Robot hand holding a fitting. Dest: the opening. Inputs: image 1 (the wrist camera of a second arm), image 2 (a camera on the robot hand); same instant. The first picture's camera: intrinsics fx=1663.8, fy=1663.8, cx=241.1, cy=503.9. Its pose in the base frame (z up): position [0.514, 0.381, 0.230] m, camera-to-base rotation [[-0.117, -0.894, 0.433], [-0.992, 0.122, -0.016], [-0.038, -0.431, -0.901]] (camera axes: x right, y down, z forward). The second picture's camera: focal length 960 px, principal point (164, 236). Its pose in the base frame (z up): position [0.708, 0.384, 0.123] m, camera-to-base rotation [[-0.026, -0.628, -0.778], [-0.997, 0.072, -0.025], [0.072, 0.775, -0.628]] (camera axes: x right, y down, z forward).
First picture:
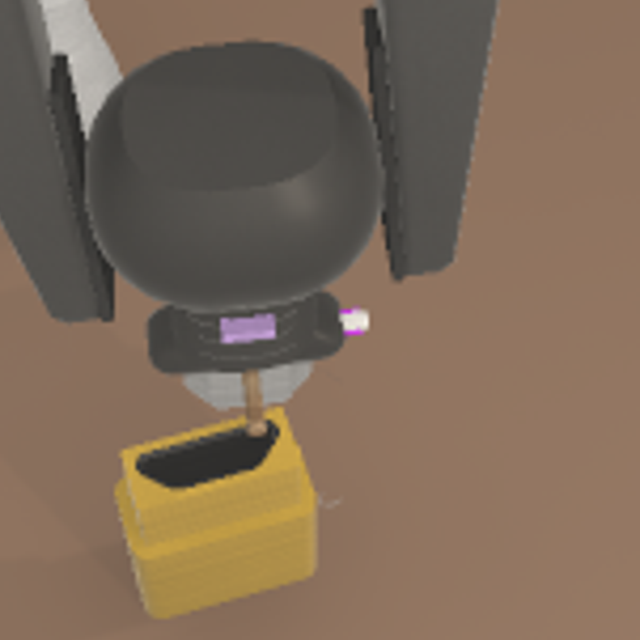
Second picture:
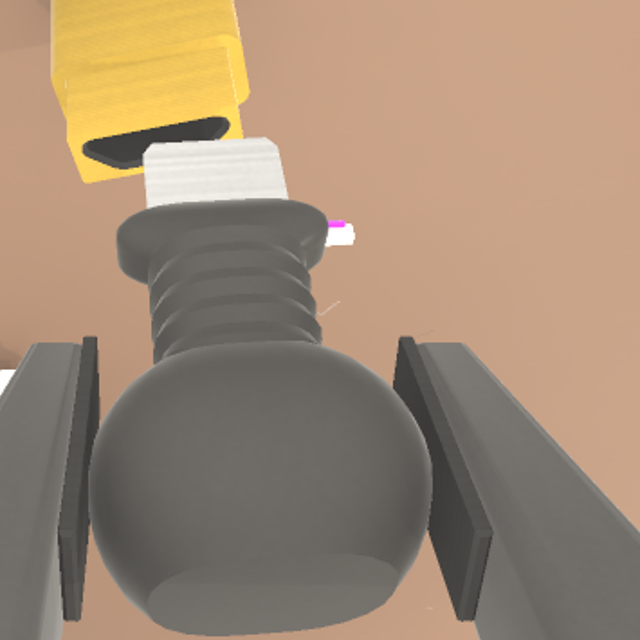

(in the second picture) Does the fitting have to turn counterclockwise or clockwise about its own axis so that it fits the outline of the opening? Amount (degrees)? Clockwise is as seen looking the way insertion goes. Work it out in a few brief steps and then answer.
Across its tip, its midline runs from (152, 152) to (264, 145)
Matched to the opening, that would run from (153, 159) to (264, 138)
So it's rolled about 10° clockwise
Answer: 10° counterclockwise

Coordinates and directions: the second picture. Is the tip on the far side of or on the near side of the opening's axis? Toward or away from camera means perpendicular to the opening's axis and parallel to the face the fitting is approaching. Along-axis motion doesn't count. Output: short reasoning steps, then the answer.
The second picture: tip at (208, 149), opening at (157, 145)
The first picture: tip at (250, 395), opening at (210, 457)
Let g be the gap along the axis, d the offset away from the second picture's camera, and s the offset to the right in the second picture
s ≈ 6.5 mm
In the second picture it looks 1.0 mm out along the axis: 0.72 g + 0.7 d - 0.02 s = 1.0
In the first picture it looks 7.5 mm out along the axis: 0.46 g - 0.89 d + 0.07 s = 7.5
Solving: g = 6.2 mm, d = -4.7 mm
Answer: Near side

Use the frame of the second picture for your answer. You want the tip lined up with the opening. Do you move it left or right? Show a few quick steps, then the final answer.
Tip at (208, 149), opening at (157, 145)
Gap along the axis ≈ 6.2 mm
Pushed straight in, it lands at (203, 114)
Its miss has a component of 49.5 px right
Scale that way ≈ 7.64 px/mm
Offset = 49.5 / 7.64 = 6.5 mm
Answer: Left

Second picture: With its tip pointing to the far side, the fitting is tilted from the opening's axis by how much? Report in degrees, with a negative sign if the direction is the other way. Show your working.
Tip at (208, 149)
50 mm back along its center line: (263, 533)
If it were straight, that would be at (263, 538)
The difference has a component of 4.7 px to the near side
At about 4.13 px/mm, that's 4.7 / 4.13 = 1.1 mm
Its rear end leans asin(1.1 / 50) = 1° that way, so its tip points to the far side
Answer: +1

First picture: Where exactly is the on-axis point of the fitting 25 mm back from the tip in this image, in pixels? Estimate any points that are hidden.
(242, 287)

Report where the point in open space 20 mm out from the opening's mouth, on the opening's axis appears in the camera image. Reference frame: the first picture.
(201, 383)

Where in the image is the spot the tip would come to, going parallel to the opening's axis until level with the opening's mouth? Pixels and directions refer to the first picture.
(251, 418)

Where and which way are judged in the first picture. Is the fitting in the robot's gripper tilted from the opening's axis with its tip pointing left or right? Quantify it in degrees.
0°
